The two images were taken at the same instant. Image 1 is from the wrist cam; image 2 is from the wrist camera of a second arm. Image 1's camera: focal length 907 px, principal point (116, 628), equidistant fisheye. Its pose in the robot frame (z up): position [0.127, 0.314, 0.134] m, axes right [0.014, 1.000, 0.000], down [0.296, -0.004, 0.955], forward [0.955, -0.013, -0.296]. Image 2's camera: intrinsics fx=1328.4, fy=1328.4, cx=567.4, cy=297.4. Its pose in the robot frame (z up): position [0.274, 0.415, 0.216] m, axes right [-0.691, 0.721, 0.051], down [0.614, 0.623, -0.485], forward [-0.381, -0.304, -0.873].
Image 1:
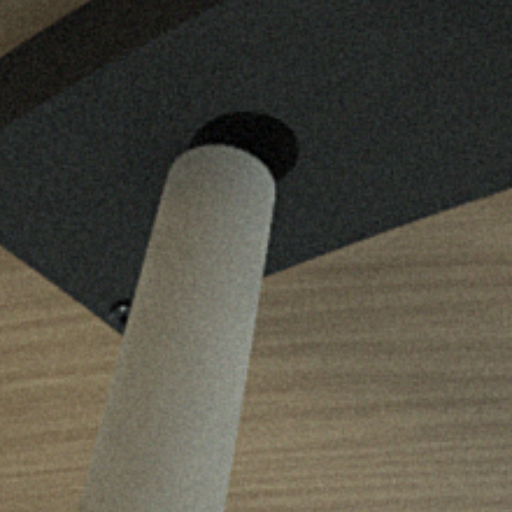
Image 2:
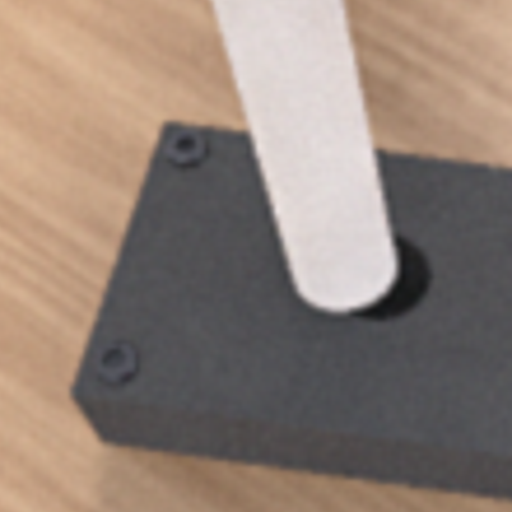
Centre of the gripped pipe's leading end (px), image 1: (221, 187)
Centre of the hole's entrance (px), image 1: (244, 152)
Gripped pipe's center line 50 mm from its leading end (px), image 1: (156, 485)
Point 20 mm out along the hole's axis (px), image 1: (256, 259)
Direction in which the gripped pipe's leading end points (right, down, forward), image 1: [0.20, -0.91, 0.37]
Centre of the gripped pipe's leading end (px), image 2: (345, 270)
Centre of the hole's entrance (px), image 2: (381, 276)
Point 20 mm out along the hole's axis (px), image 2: (371, 204)
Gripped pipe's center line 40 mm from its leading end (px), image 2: (293, 62)
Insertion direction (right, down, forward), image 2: [-0.05, 0.49, 0.87]
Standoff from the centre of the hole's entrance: 3 mm
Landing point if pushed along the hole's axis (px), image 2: (347, 280)
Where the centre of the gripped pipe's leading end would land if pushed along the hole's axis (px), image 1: (219, 172)
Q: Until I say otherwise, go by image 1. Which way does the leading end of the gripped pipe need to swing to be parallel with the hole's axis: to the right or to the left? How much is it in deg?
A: Left, 10.6°
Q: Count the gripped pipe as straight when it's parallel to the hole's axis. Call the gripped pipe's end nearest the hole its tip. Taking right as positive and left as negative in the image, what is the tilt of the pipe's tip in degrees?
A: 10.6°
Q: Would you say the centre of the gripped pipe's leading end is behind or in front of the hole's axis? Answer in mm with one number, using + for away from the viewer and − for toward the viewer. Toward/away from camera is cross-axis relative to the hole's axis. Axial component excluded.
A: 4
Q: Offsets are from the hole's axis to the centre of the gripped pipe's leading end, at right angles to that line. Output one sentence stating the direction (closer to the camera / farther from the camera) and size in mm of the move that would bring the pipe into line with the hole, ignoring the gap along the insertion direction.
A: Move it 4 mm closer to the camera.
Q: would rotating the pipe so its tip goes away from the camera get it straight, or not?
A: no
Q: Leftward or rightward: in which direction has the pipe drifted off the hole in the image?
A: Leftward
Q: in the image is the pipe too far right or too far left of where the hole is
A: too far left
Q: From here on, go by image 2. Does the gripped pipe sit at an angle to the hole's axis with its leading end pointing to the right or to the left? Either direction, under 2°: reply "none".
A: Right
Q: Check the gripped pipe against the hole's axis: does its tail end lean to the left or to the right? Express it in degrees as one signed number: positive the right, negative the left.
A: -2.5
